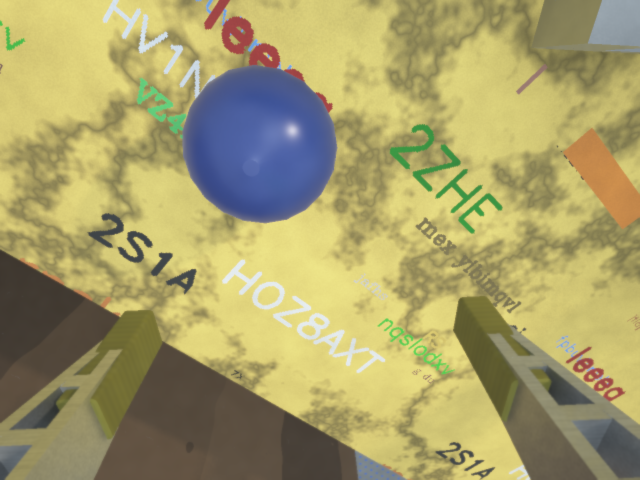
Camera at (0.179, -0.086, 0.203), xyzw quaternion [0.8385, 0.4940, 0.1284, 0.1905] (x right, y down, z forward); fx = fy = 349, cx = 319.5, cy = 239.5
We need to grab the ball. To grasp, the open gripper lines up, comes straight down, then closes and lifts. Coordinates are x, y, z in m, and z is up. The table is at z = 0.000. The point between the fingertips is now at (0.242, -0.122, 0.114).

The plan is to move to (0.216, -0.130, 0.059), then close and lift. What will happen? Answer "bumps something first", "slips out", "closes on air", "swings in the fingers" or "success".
slips out

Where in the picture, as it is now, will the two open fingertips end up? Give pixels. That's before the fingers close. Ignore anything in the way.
(153, 208) and (372, 199)

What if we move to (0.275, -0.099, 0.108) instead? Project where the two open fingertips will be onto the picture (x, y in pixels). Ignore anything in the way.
(277, 352) and (539, 340)

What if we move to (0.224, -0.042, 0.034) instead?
(336, 115) and (541, 108)
